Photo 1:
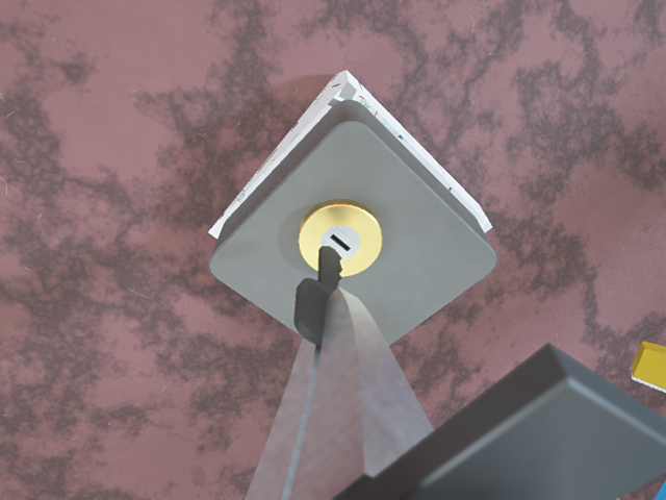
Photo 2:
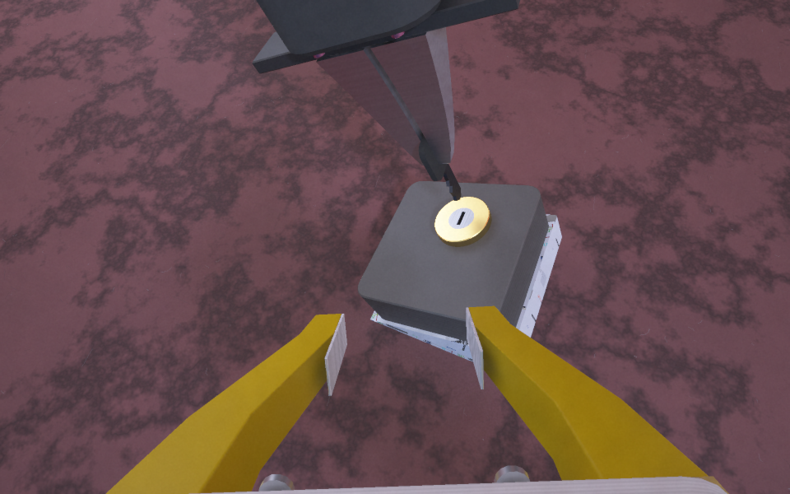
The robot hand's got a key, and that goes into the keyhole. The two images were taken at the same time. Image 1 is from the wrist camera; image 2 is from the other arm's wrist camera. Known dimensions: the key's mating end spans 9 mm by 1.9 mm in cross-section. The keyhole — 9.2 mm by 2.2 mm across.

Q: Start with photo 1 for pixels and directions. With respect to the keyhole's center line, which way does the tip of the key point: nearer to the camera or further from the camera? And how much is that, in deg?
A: 2° nearer
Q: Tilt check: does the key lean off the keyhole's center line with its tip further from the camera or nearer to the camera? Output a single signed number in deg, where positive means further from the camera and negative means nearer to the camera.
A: -2
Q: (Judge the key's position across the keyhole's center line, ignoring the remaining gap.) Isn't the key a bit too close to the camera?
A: Yes
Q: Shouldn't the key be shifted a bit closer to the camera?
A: No
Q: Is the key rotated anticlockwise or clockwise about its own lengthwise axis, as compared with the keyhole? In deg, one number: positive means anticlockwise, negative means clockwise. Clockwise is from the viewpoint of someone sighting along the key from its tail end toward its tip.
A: 8
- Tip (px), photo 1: (330, 249)
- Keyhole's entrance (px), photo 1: (340, 242)
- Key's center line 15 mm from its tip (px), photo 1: (330, 274)
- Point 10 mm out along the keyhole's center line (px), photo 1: (340, 257)
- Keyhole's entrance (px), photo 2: (461, 218)
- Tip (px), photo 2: (459, 197)
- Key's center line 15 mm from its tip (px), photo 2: (449, 179)
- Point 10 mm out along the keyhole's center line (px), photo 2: (455, 206)
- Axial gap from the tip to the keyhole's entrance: 11 mm
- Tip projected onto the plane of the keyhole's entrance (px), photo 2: (465, 210)
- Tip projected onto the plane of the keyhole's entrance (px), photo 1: (330, 233)
